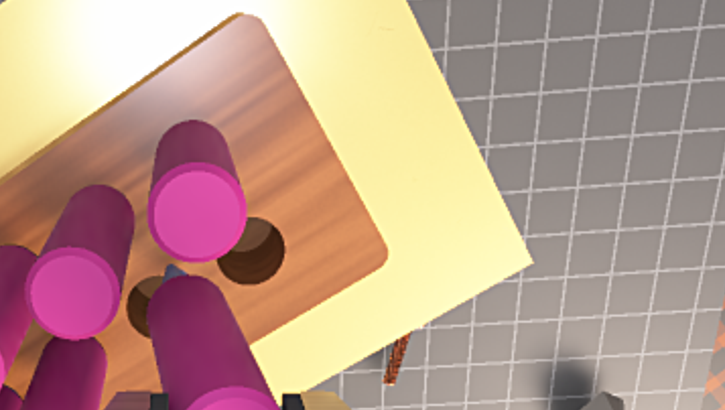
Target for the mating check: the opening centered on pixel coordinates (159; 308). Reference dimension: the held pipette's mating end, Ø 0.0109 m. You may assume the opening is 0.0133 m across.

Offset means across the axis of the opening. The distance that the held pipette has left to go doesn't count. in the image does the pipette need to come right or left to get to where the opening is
left

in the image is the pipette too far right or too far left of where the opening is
too far right

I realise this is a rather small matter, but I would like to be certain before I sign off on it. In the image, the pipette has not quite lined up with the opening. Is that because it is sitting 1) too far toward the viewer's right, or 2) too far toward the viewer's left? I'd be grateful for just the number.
1

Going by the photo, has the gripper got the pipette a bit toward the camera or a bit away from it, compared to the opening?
A bit toward the camera, 8 mm.

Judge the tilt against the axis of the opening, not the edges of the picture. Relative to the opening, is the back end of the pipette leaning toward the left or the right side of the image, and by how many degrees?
Toward the right side, 6 degrees

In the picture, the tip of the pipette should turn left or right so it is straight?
right

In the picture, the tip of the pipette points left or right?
left
